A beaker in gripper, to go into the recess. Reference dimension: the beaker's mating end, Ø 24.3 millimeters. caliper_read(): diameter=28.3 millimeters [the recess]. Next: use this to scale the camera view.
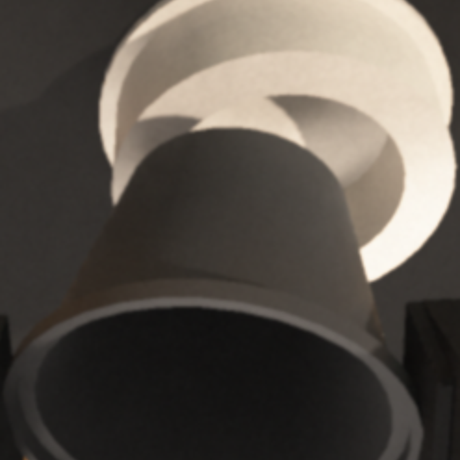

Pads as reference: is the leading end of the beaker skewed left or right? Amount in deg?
7° right

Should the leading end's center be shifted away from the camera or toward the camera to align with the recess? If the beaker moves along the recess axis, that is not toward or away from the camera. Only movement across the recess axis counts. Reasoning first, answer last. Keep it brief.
Leading end at [235, 212], recess at [282, 191]
Gap along the axis ≈ 6.7 mm
Pushed straight in, it lands at [233, 171]
Its miss has a component of 24.2 px toward the camera
Scale that way ≈ 6.43 px/mm
Offset = 24.2 / 6.43 = 3.8 mm
Answer: away

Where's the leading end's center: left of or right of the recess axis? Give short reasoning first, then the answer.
Leading end at [235, 212], recess at [282, 191]
Gap along the axis ≈ 6.7 mm
Pushed straight in, it lands at [233, 171]
Its miss has a component of 47.7 px left
Scale that way ≈ 8.75 px/mm
Offset = 47.7 / 8.75 = 5.5 mm
Answer: left

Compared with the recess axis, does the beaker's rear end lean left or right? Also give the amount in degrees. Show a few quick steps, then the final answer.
Leading end at [235, 212]
20 mm back along its center line: [218, 358]
If it were straight, that would be at [244, 358]
The difference has a component of 26.4 px left
At about 10.46 px/mm, that's 26.4 / 10.46 = 2.5 mm
Its rear end leans asin(2.5 / 20) = 7° that way, so its leading end points right
Answer: 7° left
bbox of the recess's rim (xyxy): [161, 94, 405, 273]
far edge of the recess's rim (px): [288, 273]
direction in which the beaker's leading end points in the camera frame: [0.11, -0.70, 0.70]
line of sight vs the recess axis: 43°
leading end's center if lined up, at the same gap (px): [287, 232]
